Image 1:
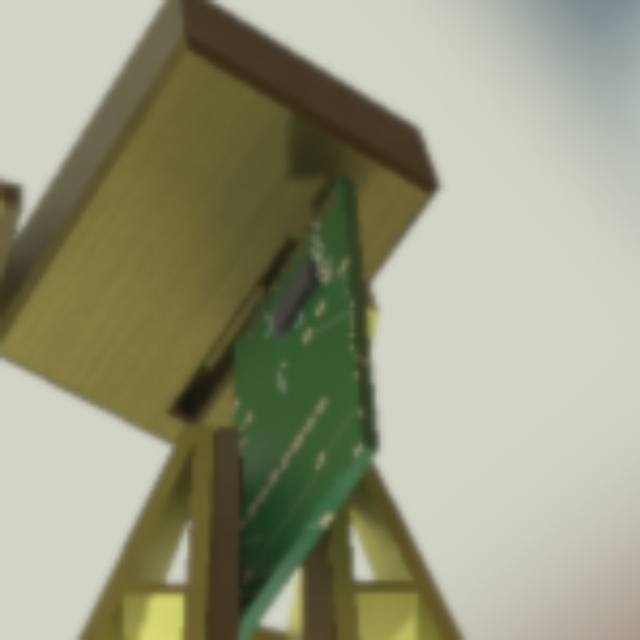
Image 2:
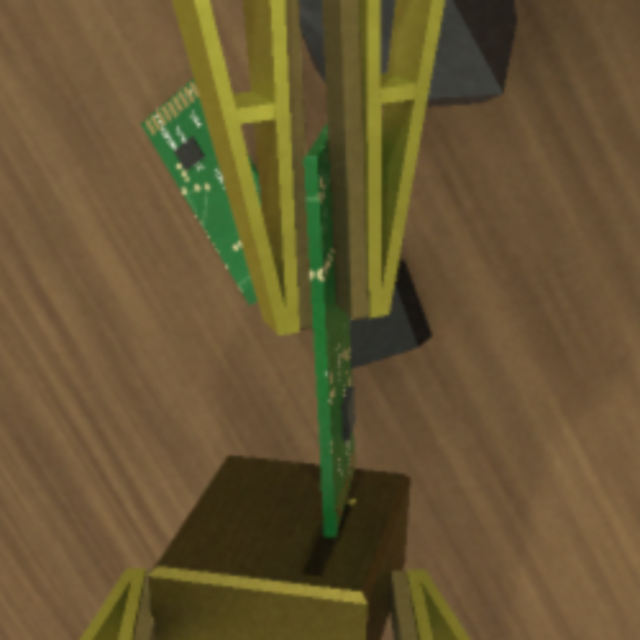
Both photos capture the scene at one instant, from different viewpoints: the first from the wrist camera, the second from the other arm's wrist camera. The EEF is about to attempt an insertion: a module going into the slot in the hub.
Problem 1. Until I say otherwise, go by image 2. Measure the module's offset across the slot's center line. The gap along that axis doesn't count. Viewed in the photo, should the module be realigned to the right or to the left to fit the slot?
Left
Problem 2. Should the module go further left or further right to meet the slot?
left
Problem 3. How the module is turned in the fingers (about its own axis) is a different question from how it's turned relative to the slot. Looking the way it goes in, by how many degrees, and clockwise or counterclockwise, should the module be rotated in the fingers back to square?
It should be rotated 30° counterclockwise back to square.
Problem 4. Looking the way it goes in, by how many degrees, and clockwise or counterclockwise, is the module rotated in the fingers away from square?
It's rotated 30° clockwise away from square.
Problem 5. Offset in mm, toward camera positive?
-9.1 mm
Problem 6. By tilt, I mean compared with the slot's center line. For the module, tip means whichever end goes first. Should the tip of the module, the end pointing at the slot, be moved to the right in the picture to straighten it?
No
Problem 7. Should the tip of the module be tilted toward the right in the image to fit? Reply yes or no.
no
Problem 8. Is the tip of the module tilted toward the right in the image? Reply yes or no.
yes
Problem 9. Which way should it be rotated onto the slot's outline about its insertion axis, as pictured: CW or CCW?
CW
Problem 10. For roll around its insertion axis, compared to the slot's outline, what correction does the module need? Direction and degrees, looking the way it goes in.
Clockwise 3°
